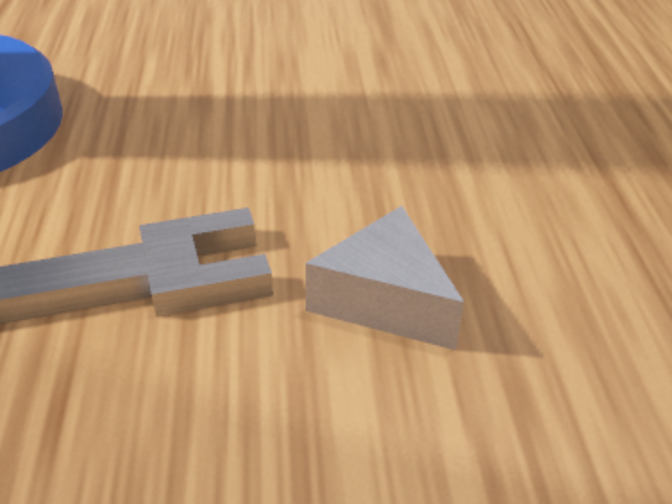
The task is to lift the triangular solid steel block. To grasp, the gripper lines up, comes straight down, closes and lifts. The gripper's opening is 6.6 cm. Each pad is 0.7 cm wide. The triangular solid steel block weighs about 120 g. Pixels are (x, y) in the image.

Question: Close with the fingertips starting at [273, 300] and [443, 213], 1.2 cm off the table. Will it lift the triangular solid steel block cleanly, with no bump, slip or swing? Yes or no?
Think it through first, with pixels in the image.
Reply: Way in: clear.
The fingers overlap it by 0.7 cm from their tips.
Width at the pads: 3.9 cm
Once gripped, the pads press on it head-on.
Weight: about 120 g
Center of mass: [387, 279], 1.2 cm horizontally from the middle of where it's gripped
The pads can hold that.
Answer: Yes
